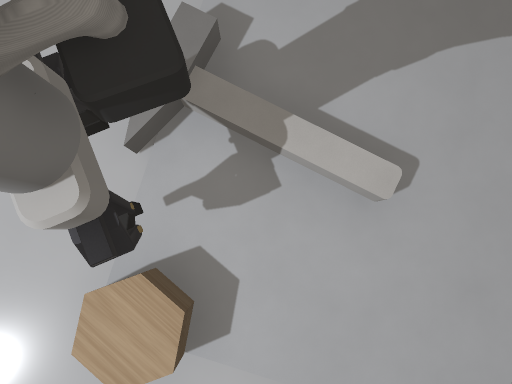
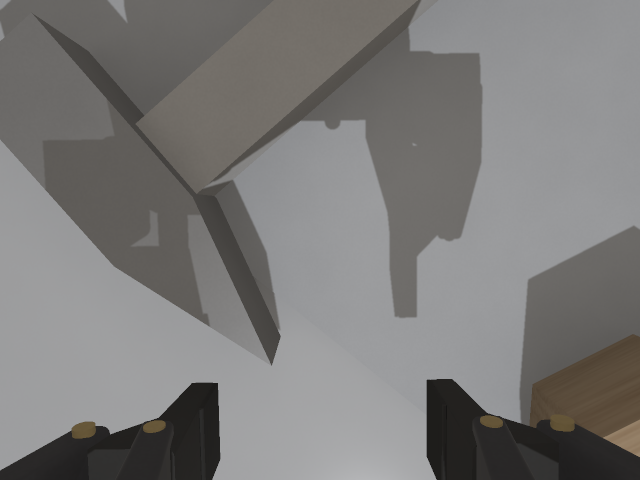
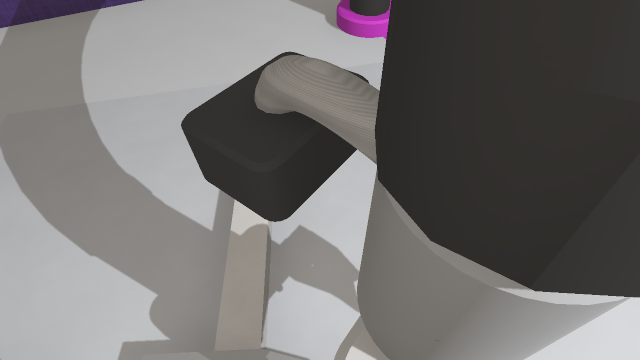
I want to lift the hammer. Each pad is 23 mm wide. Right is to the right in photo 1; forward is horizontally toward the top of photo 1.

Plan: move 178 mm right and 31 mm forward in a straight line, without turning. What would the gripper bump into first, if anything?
Nothing
